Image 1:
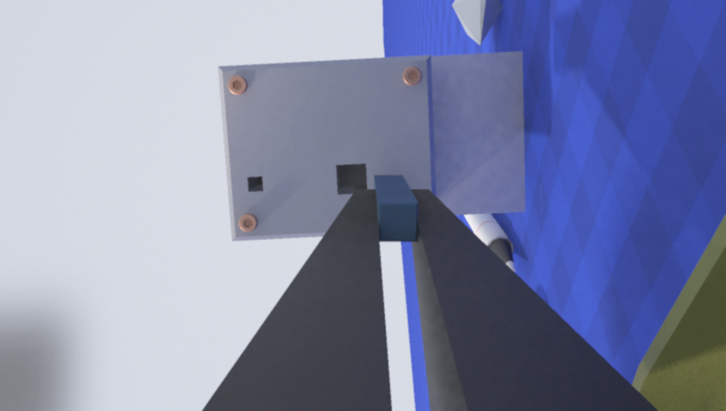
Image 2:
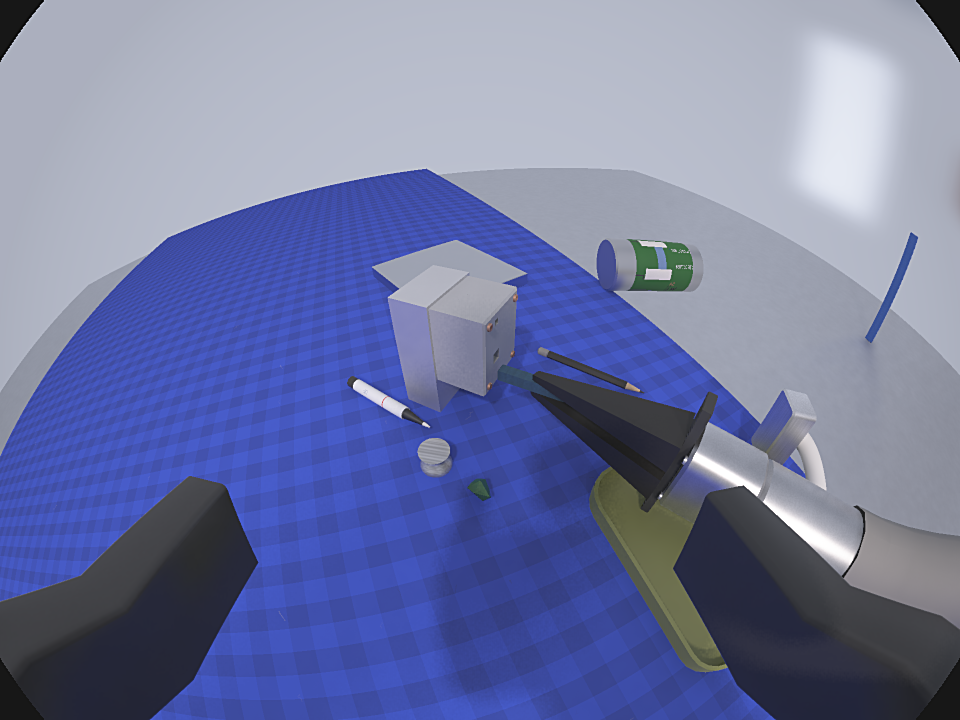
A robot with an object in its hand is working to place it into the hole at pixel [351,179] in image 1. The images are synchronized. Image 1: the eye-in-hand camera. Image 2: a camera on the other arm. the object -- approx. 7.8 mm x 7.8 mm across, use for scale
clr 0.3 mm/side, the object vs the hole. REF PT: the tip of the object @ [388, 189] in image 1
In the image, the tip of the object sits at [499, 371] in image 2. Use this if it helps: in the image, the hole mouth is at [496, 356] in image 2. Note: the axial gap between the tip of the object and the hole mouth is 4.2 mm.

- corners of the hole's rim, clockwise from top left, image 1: [335, 165], [365, 163], [367, 193], [337, 194]
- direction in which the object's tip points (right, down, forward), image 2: [-0.89, -0.29, 0.37]
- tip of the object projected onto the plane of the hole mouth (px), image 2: [494, 370]
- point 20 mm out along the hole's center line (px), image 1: [350, 187]
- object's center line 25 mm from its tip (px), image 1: [392, 202]
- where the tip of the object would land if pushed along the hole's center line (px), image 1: [387, 187]
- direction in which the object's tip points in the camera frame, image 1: [0.00, -0.15, 0.99]
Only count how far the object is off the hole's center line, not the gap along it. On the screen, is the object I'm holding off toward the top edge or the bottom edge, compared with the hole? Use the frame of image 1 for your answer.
bottom
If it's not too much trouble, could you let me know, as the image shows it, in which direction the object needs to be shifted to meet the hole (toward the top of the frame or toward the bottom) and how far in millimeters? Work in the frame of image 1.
Toward the top of the frame, 2 mm
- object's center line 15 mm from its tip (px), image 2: [520, 378]
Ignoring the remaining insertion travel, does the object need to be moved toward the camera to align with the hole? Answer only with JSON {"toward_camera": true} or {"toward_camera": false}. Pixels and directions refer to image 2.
{"toward_camera": true}
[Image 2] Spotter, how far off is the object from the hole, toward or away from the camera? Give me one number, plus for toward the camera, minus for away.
-5 mm
